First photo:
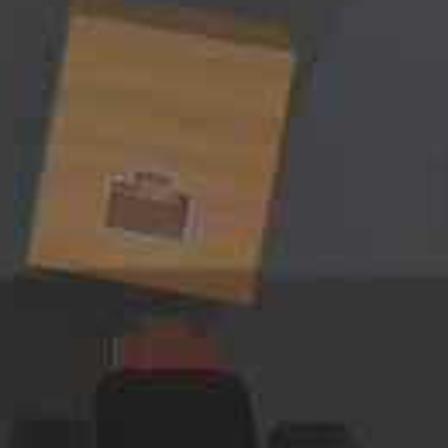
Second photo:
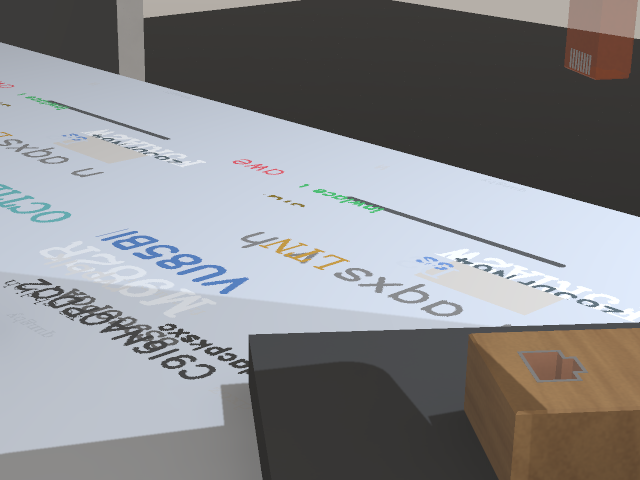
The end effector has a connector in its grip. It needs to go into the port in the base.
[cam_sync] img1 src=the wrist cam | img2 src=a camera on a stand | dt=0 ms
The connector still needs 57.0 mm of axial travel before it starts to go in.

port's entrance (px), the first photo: [147, 210]
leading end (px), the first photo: [163, 362]
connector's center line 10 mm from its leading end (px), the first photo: [168, 406]
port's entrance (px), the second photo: [548, 365]
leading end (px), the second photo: [595, 73]
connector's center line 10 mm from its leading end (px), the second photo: [601, 17]
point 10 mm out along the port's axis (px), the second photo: [553, 318]
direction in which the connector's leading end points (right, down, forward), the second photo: [-0.02, 0.94, 0.33]
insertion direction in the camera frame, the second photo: [-0.02, 0.94, 0.33]
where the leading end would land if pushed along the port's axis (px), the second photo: [567, 361]
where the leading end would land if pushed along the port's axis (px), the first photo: [143, 181]

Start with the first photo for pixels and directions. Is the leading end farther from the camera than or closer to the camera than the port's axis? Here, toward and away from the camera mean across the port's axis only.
closer

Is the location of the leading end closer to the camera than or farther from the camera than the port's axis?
closer

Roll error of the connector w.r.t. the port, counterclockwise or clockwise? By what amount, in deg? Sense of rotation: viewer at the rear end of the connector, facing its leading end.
10 degrees counterclockwise

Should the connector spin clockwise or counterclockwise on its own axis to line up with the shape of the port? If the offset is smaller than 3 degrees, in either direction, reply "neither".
clockwise

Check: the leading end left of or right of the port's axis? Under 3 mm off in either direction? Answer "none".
none

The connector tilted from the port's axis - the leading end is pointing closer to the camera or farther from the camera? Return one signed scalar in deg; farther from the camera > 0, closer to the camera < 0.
0

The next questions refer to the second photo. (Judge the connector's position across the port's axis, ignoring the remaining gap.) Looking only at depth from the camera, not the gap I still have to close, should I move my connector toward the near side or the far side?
Toward the near side.

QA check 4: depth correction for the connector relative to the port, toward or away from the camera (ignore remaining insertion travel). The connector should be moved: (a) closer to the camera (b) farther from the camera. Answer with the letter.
a

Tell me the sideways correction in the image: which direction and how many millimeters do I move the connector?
Left, 3.5 mm
